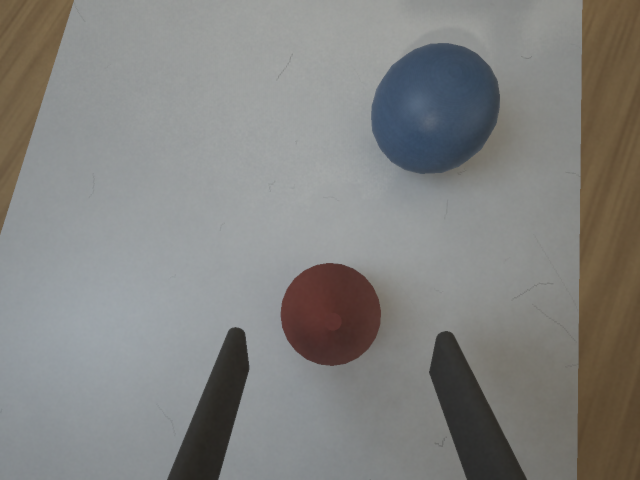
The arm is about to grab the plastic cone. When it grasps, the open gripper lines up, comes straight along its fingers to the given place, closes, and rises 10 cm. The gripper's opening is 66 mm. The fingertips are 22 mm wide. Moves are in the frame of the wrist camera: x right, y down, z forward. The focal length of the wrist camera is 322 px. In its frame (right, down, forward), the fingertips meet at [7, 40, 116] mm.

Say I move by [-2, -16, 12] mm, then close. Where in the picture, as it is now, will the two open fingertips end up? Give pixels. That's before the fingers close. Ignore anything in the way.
[248, 298] and [414, 301]

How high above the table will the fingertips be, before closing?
27 mm

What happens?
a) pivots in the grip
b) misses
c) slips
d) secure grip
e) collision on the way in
d

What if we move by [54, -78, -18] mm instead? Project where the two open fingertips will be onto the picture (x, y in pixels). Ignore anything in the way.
[410, 114] and [630, 115]

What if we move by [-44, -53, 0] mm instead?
[125, 204] and [307, 206]

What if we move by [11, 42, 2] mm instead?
[279, 463] and [461, 468]
